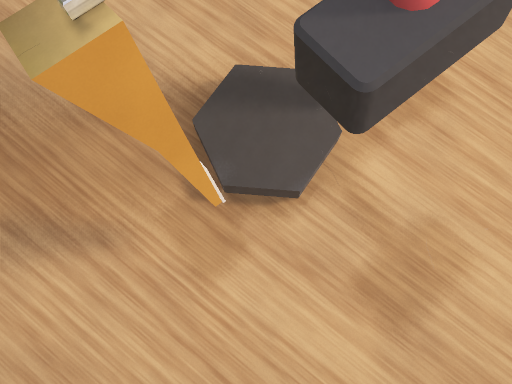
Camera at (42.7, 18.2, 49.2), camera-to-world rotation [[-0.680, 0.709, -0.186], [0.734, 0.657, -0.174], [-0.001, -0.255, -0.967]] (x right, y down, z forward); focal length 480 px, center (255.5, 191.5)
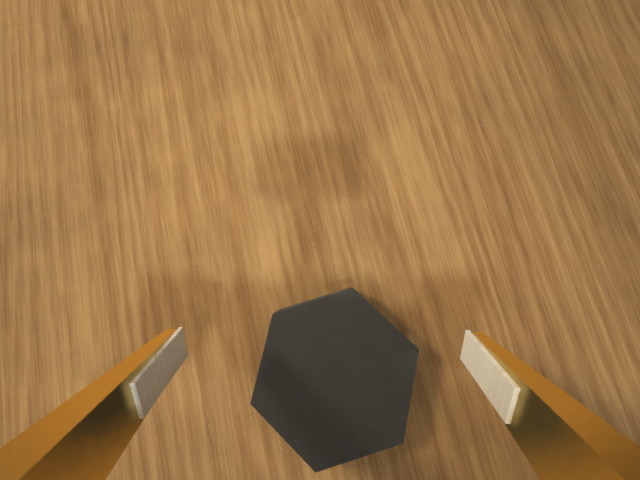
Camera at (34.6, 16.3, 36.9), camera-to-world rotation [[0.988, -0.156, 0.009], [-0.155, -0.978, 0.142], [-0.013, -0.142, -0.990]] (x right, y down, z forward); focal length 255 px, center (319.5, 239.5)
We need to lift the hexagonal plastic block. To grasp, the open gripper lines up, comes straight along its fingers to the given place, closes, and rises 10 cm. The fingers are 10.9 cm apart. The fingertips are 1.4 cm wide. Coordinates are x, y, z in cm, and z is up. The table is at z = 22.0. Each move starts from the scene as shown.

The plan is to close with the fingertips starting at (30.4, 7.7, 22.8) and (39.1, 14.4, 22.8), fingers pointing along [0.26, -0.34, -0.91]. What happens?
It's held firmly, and lifts cleanly.

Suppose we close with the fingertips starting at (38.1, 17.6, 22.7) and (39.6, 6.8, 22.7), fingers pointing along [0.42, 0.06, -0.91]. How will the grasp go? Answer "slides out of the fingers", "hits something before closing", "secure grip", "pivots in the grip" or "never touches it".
slides out of the fingers

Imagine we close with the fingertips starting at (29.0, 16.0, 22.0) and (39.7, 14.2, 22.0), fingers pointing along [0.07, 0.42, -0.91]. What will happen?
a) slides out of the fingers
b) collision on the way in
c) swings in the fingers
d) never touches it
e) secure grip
b

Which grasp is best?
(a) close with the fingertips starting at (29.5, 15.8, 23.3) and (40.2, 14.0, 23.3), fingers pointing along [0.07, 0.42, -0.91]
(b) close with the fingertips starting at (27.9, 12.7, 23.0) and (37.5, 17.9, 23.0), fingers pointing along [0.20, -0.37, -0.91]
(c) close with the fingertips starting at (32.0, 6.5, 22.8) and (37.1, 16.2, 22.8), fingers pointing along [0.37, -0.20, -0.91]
(c)

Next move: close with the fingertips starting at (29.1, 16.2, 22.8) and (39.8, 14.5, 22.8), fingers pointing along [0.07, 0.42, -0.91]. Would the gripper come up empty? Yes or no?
Yes

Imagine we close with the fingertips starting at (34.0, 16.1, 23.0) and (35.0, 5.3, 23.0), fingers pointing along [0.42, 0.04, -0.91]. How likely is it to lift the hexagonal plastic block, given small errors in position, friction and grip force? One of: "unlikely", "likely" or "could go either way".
likely
